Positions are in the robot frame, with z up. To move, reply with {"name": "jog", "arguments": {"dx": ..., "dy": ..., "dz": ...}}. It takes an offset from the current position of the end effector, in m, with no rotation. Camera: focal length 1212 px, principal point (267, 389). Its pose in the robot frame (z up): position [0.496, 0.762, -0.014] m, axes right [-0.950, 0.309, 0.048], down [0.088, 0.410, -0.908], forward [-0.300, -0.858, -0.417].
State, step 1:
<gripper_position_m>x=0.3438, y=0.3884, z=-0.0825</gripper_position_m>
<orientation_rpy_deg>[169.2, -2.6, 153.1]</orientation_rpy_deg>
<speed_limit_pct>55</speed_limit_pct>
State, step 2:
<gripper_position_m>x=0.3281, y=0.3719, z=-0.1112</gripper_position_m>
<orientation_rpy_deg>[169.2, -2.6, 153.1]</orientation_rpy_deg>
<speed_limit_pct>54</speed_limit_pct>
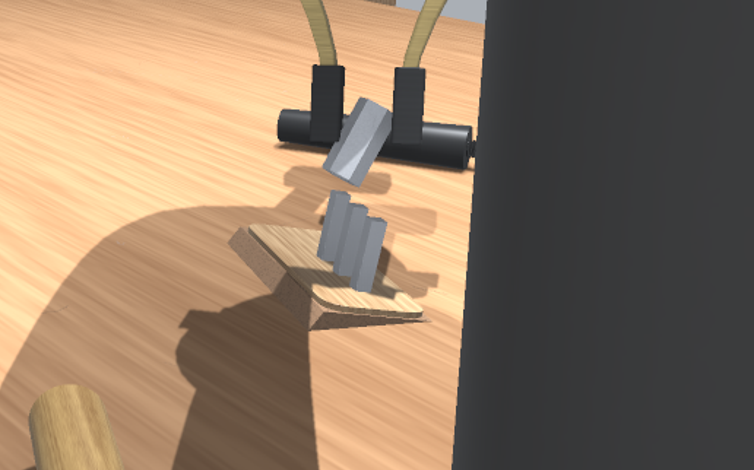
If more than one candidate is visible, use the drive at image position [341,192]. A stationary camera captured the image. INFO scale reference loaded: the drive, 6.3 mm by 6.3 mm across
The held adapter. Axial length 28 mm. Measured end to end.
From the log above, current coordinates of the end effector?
x=0.3281, y=0.3719, z=-0.1112
